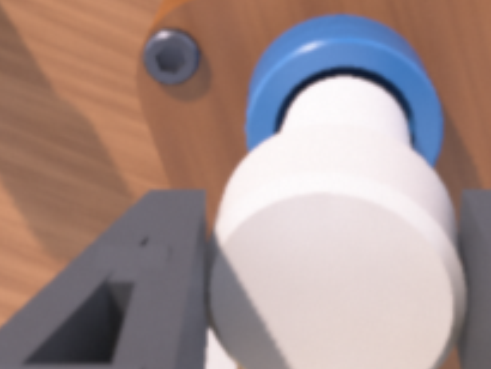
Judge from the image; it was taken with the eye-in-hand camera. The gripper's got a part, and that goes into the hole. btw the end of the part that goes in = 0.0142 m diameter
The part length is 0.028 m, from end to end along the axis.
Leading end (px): [346, 135]
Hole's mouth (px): [344, 133]
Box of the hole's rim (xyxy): [273, 66, 415, 197]
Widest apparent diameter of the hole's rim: 142 px
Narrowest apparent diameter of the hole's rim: 131 px
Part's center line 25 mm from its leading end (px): [331, 281]
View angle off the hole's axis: 26°
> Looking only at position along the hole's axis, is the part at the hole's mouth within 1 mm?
Yes
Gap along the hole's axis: 0.09 cm
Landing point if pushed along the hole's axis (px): [345, 131]
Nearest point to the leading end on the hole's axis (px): [345, 137]
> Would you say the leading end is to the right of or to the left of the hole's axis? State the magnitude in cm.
Right, 0.01 cm
